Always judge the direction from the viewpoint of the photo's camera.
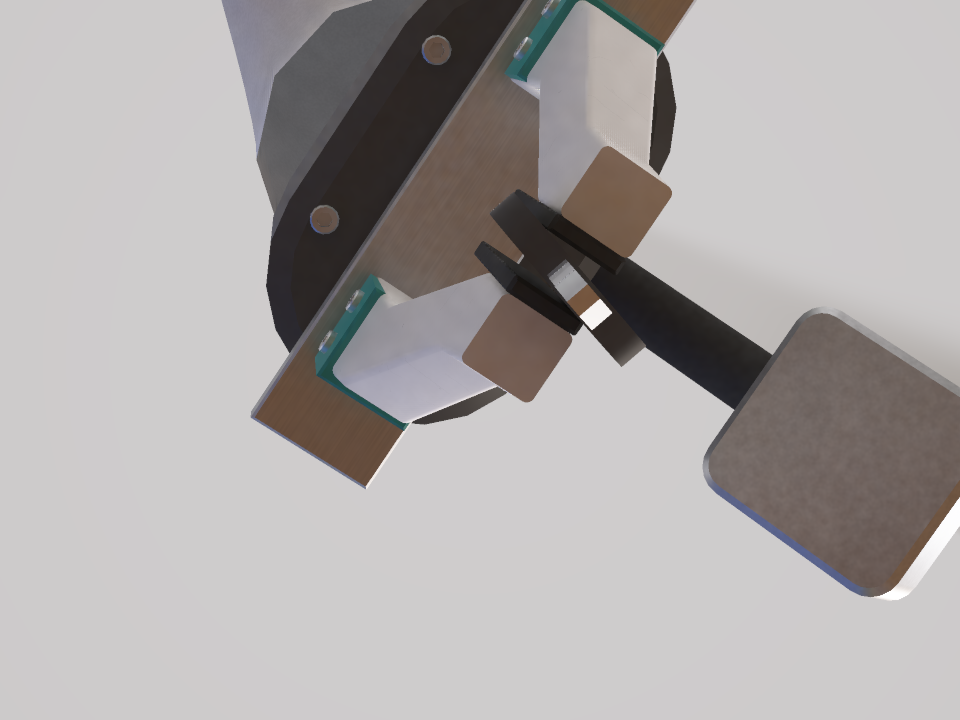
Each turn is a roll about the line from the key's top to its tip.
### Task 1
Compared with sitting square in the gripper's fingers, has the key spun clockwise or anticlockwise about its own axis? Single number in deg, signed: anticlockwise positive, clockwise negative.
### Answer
-15.1
